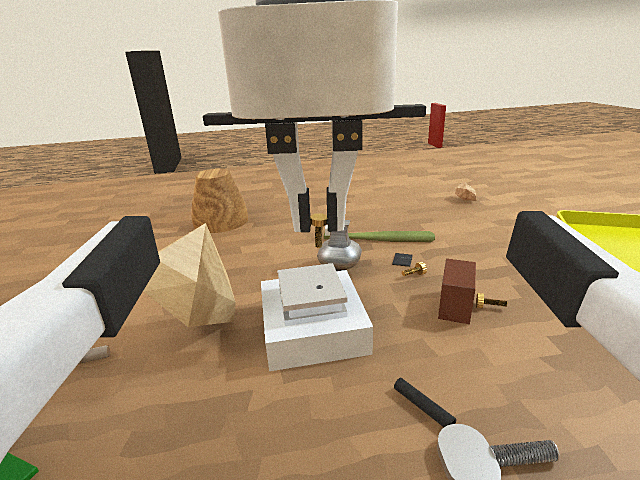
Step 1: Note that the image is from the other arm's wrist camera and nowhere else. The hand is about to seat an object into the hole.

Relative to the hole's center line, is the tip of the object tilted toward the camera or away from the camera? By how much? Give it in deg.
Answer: Away, 1°
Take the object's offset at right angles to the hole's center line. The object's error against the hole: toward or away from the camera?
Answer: Away
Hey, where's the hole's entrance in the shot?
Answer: (319, 287)
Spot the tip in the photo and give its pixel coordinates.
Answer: (318, 246)
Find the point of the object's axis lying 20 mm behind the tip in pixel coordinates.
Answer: (318, 219)
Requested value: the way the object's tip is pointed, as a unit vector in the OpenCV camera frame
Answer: [-0.02, 0.89, 0.46]
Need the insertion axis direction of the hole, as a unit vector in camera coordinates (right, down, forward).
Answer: [0.04, 0.89, 0.45]
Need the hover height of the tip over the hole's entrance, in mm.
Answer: 31 mm
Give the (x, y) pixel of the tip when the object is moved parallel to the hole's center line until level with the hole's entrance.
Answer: (320, 284)
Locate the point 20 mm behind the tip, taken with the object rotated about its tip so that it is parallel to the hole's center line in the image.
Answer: (317, 219)
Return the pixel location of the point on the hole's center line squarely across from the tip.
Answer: (317, 248)
